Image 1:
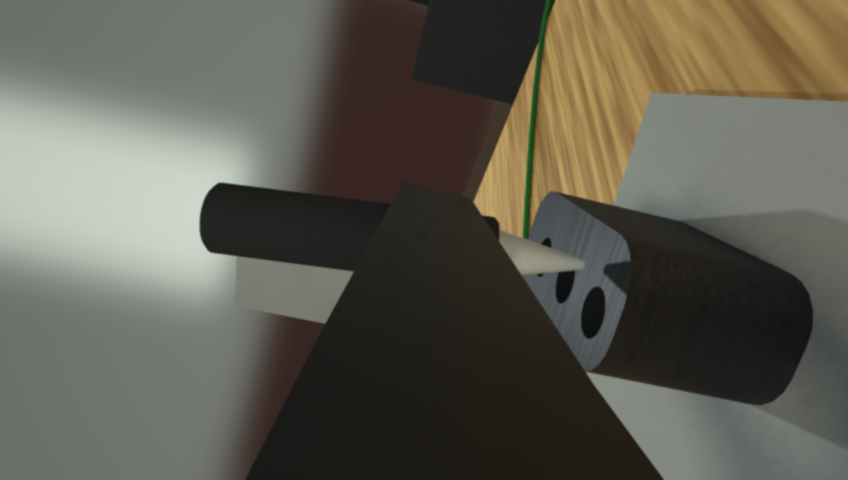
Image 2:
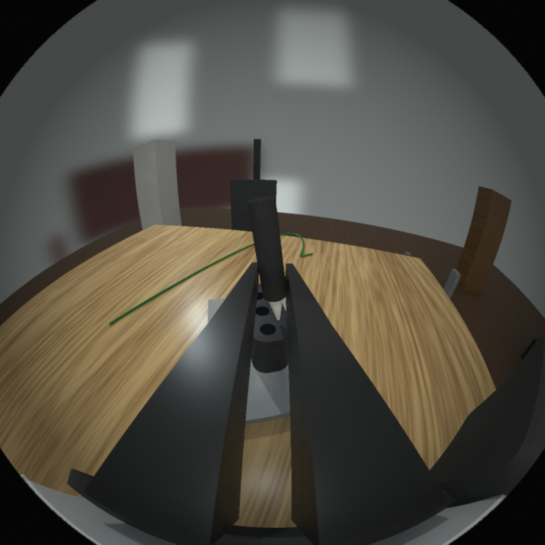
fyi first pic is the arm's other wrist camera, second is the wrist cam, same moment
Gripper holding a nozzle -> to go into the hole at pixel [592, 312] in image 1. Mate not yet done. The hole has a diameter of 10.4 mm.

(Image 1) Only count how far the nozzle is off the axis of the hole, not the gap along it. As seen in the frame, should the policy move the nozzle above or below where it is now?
Below

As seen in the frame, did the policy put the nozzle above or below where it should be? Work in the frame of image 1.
Above

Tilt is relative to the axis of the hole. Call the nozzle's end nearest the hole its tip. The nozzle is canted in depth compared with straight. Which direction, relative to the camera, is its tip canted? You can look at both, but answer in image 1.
Toward the camera

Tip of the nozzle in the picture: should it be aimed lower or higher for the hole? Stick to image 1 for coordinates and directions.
lower

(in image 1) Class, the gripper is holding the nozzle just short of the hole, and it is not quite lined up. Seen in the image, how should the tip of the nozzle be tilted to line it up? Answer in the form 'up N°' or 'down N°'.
down 5°

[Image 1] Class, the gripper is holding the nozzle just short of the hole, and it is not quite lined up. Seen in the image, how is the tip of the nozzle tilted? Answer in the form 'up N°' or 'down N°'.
up 5°

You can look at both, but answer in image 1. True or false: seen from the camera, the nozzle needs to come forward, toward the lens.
True

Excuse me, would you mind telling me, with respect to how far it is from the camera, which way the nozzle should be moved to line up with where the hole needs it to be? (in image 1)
Nearer the camera

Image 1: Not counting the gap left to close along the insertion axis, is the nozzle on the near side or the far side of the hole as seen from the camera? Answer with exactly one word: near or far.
far
